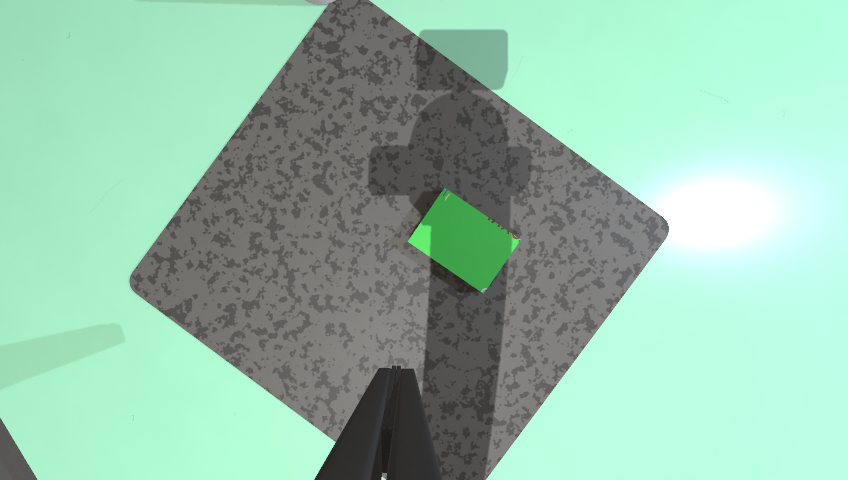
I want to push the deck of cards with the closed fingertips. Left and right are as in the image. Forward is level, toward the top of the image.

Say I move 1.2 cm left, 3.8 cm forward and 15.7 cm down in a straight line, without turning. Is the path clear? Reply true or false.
true
